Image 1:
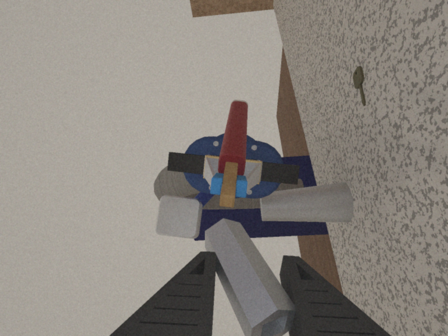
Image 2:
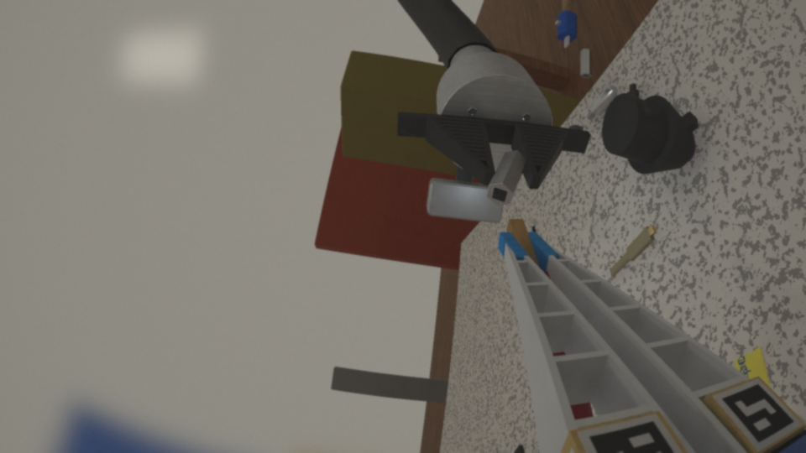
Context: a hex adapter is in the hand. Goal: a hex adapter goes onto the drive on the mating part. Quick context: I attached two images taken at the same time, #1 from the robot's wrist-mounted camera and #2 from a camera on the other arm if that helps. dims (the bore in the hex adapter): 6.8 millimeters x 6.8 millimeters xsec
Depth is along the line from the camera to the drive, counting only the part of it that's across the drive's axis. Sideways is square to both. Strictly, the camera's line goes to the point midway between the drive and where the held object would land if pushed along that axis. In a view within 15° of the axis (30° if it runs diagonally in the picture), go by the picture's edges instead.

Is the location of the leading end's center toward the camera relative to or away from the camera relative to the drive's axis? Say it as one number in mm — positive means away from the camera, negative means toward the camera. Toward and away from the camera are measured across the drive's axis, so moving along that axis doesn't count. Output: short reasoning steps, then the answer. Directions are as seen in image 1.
Leading end at (222, 234), drive at (227, 202)
Gap along the axis ≈ 26.2 mm
Pushed straight on, it lands at (227, 190)
Its miss has a component of 11.3 px toward the camera
Scale that way ≈ 1.96 px/mm
Offset = 11.3 / 1.96 = 5.8 mm
So: -5.8
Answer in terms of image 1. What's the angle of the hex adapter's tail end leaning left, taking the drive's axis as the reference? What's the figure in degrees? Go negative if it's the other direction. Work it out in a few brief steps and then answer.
Leading end at (222, 234)
30 mm back along its center line: (266, 313)
If it were straight, that would be at (210, 319)
The difference has a component of 55.0 px right
At about 4.08 px/mm, that's 55.0 / 4.08 = 13.5 mm
Its tail end leans asin(13.5 / 30) = 27° that way, so its leading end points left
So: -27
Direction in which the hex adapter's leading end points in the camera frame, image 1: [-0.37, -0.48, 0.80]
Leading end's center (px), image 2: (499, 194)
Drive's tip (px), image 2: (514, 223)
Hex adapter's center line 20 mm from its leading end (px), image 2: (509, 173)
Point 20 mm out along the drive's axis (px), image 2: (504, 193)
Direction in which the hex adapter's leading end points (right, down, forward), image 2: [-0.44, 0.61, -0.65]
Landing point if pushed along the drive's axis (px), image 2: (511, 233)
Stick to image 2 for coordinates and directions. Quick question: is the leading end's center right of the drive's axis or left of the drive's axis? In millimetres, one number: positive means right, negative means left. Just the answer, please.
-2.5
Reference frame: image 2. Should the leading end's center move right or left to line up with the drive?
Right
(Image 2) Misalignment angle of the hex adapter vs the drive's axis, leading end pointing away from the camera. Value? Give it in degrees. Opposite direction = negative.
-12
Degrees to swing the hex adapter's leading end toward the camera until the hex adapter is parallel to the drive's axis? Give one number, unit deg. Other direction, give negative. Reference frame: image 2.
-12
